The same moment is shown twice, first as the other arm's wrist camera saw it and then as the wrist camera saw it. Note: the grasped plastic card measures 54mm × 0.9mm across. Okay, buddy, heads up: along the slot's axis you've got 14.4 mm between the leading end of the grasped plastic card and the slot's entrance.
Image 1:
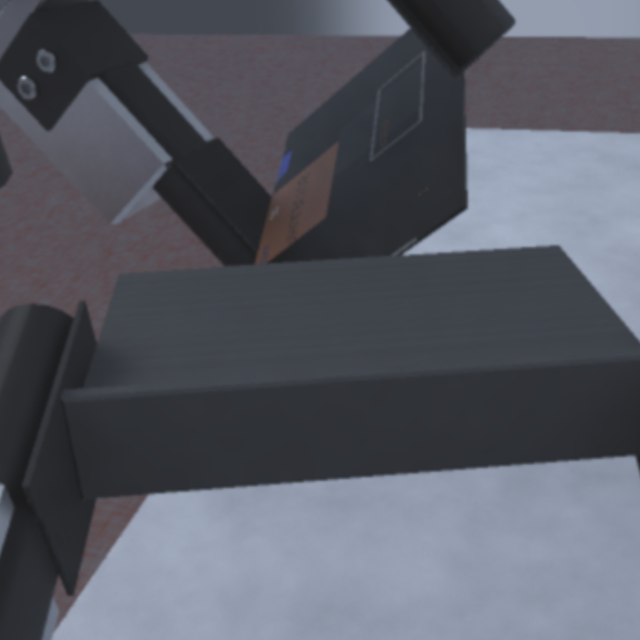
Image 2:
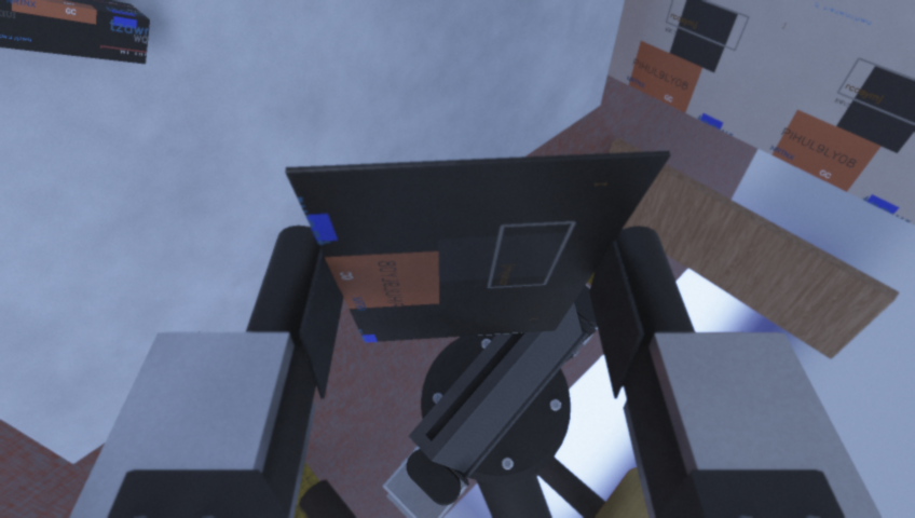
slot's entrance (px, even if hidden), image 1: [343, 291]
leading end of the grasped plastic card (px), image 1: [336, 299]
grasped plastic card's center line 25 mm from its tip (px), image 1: [348, 213]
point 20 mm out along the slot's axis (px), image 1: [332, 243]
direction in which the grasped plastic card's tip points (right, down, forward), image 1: [-0.09, 0.68, -0.73]
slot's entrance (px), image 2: [491, 365]
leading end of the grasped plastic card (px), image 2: [460, 335]
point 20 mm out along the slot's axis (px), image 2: [474, 345]
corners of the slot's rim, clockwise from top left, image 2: [547, 293], [554, 298], [431, 441], [425, 434]
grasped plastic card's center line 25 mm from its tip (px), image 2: [464, 306]
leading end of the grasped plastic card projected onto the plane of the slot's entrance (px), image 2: [473, 350]
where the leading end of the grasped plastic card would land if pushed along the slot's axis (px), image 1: [344, 338]
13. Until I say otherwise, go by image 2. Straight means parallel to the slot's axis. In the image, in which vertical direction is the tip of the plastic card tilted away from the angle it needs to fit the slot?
Up
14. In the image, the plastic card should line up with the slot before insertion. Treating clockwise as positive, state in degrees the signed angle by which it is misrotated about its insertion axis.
+42.2°
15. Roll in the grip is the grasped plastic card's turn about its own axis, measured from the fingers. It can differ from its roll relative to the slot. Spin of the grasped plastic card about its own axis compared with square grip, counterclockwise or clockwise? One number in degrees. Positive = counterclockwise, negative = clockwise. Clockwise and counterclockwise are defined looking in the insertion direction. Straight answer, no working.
4.1
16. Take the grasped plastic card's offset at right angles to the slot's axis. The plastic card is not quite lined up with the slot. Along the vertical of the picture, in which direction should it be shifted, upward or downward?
Downward
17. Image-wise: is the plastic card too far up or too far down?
Too far up
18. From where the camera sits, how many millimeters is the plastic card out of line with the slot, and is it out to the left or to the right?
5.4 mm, to the left
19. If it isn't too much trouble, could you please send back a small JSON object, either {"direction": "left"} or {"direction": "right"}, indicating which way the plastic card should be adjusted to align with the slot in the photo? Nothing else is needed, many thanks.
{"direction": "right"}
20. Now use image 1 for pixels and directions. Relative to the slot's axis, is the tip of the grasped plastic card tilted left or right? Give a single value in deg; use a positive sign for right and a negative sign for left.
-12.8
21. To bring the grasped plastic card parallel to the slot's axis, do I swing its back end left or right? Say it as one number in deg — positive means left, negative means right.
12.8
